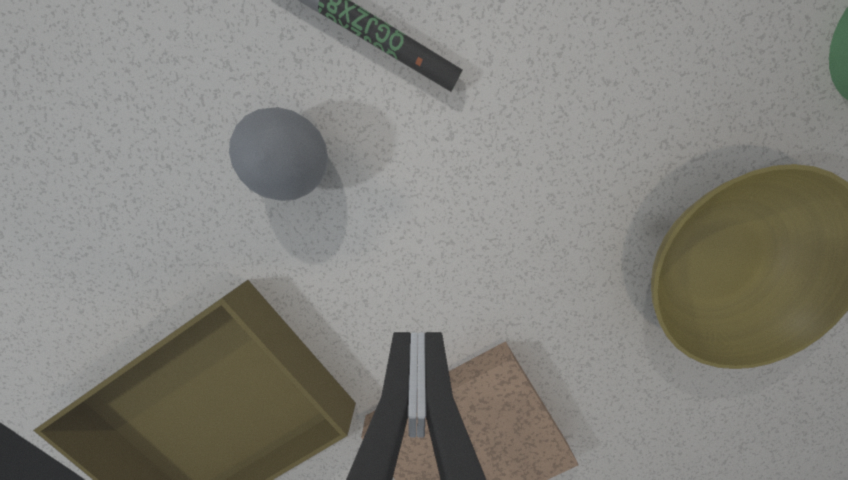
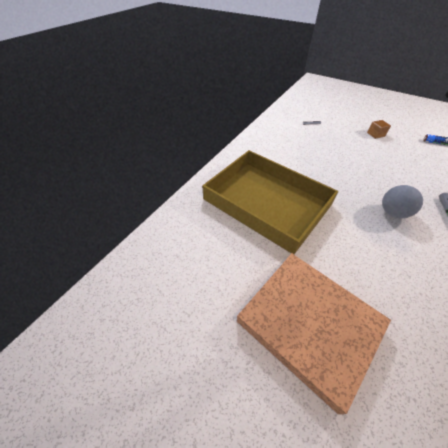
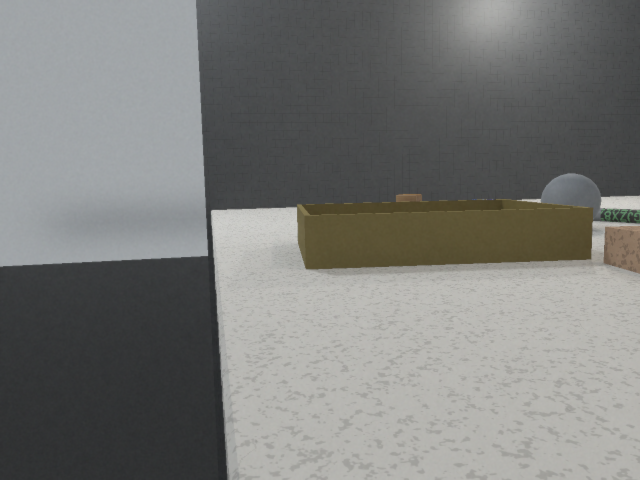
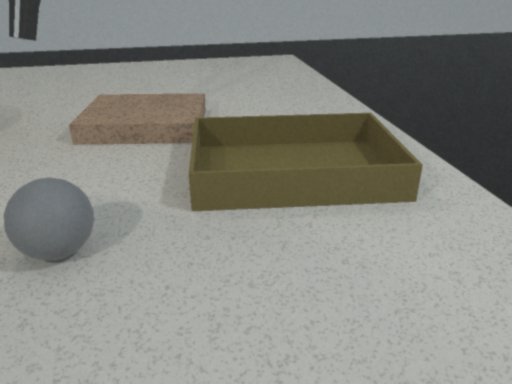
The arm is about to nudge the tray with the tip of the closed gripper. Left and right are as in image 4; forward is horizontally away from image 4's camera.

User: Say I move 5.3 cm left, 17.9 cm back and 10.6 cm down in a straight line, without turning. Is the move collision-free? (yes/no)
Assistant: yes
